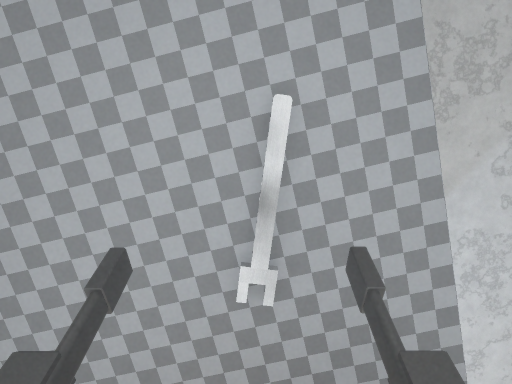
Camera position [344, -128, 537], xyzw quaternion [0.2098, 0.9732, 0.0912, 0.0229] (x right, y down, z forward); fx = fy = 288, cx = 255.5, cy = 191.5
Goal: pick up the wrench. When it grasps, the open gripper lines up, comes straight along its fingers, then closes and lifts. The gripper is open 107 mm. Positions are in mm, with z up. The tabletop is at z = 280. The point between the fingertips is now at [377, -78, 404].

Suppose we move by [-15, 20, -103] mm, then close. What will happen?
The fingers miss it, and close on air.
